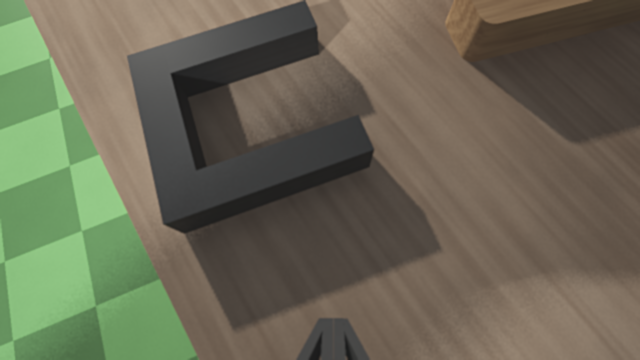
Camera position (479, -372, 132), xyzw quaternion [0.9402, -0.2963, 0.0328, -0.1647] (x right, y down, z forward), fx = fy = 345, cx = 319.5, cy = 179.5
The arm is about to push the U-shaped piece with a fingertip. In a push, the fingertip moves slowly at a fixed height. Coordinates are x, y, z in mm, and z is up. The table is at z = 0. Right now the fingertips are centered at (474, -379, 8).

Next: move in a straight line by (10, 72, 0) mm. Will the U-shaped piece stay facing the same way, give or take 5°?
Yes.

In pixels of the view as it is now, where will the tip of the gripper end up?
(248, 148)

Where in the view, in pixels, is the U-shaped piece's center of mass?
(231, 116)

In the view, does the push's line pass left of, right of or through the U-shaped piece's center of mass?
Through it
